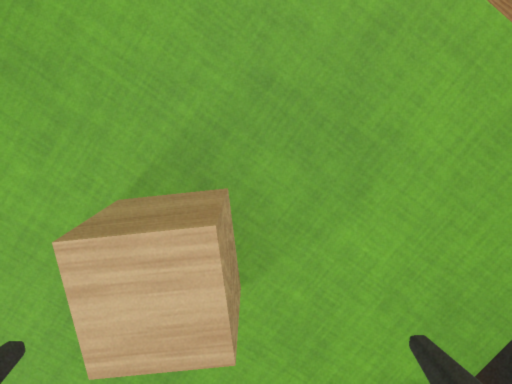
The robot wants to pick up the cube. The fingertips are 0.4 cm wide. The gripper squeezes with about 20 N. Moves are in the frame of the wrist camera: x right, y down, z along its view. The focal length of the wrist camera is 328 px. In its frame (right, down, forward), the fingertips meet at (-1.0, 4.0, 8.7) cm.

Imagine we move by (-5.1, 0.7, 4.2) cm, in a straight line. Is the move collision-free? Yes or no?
Yes

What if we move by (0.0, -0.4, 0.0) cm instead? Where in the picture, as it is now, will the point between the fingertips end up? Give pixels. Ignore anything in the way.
(217, 329)

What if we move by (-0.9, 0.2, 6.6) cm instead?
(214, 282)
